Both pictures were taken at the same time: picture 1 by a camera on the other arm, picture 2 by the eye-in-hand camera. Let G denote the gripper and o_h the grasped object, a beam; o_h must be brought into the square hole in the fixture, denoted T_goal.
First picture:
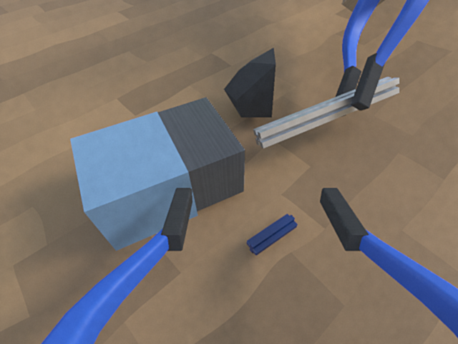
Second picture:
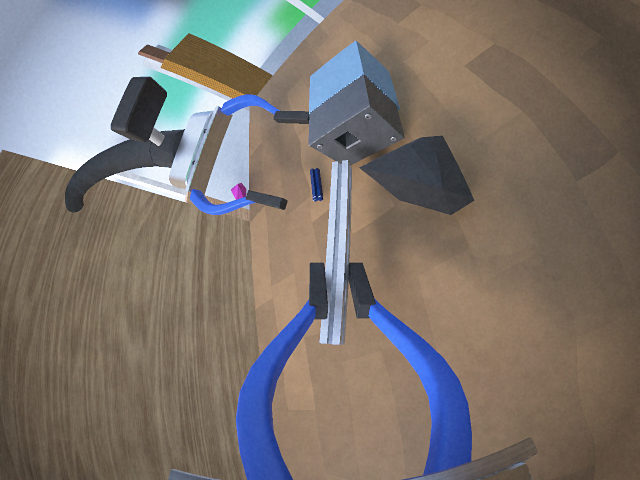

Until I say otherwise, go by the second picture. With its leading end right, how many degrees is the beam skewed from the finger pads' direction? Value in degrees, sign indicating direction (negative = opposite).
5
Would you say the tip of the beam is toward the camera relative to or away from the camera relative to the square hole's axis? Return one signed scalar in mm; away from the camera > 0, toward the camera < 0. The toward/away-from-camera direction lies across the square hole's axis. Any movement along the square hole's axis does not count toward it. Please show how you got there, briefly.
The second picture: leading end at x=342, y=165, square hole at x=347, y=140
The first picture: leading end at x=258, y=138, square hole at x=228, y=143
Let g be the gap along the axis, d the offset away from the second picture's camera, and s the offset to the right in the second picture
s ≈ -4.0 mm
In the second picture it looks 15.6 mm out along the axis: 0.76 g + 0.65 d + 0.01 s = 15.6
In the first picture it looks 3.8 mm across the axis (down is positive): 0.99 d - 0.14 s = 3.8
Solving: g = 17.8 mm, d = 3.3 mm
Answer: 3.3
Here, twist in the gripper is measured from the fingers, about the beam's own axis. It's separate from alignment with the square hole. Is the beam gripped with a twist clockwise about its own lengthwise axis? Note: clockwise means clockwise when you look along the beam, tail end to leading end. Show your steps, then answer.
Across its leading end, its midline runs from x=334, y=166 to x=350, y=164
Square in the fingers, that would run from x=334, y=165 to x=350, y=166
So it's rolled about 21° counterclockwise
Answer: No
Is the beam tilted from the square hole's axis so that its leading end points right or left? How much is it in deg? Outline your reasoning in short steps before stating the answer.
Leading end at x=342, y=165
50 mm back along its center line: x=339, y=241
If it were straight, that would be at x=344, y=242
The difference has a component of 5.8 px left
At about 1.85 px/mm, that's 5.8 / 1.85 = 3.1 mm
Its tail end leans asin(3.1 / 50) = 4° that way, so its leading end points right
Answer: 4 degrees right
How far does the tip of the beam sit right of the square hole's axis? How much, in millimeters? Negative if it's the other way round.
-4.0
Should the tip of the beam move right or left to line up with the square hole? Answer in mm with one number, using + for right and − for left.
4.0
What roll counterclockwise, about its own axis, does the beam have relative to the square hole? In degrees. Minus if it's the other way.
-27
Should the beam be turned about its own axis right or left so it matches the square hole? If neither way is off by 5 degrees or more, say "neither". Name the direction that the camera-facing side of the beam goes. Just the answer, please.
Left
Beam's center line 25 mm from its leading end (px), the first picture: x=293, y=124
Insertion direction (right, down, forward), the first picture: [-0.90, 0.36, -0.26]
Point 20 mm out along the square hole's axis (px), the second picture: x=348, y=165
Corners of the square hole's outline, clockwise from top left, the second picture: x=334, y=140, x=347, y=132, x=359, y=140, x=346, y=148
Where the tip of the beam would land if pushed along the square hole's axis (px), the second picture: x=341, y=144
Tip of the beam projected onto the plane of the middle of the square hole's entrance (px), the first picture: x=232, y=148
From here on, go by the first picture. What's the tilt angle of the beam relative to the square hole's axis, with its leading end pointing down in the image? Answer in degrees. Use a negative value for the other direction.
1
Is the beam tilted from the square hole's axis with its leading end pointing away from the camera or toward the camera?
Away
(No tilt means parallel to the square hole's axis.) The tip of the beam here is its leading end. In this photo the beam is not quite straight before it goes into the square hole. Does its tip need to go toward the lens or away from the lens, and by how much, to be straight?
Toward the lens, 4°
